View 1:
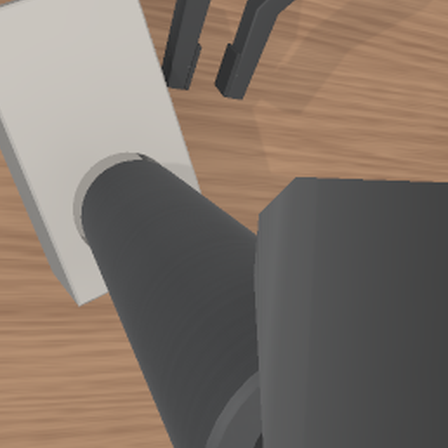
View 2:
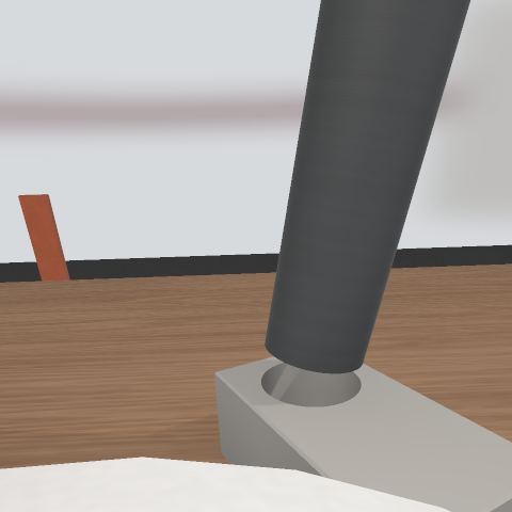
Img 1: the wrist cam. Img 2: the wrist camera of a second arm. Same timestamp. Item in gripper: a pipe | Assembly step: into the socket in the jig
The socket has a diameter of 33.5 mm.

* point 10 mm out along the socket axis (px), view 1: (137,213)

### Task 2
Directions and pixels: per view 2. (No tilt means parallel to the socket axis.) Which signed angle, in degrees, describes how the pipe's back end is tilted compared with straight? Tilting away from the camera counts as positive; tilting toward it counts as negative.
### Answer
+2°
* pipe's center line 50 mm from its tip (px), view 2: (352,179)
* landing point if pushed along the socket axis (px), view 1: (124,206)
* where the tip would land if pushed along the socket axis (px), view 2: (312,380)

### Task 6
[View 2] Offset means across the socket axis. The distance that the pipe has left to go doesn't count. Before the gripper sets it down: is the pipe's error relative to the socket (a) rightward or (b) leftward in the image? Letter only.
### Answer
a

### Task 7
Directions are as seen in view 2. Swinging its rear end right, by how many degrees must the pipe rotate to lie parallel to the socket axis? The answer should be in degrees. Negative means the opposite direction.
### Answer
-9
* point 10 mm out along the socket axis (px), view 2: (311,353)
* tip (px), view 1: (136,214)
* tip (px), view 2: (313,350)
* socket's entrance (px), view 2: (310,380)

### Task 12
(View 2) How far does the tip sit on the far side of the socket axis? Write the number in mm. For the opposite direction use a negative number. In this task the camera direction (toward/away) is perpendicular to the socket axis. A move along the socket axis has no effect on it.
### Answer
+0.1
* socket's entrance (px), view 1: (126,206)
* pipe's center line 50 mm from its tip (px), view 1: (172,260)

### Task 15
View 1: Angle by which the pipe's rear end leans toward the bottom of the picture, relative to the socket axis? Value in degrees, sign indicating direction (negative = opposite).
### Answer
-1

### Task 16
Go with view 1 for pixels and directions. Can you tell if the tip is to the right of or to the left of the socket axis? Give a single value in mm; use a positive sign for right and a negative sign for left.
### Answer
-0.6

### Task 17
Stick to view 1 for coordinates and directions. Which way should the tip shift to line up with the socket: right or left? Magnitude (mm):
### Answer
right, 0.6 mm
